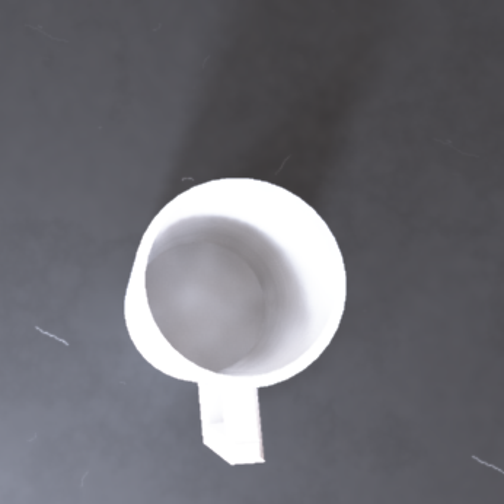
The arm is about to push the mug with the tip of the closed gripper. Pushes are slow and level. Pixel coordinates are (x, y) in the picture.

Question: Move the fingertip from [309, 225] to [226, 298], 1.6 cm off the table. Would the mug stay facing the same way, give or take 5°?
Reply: Yes
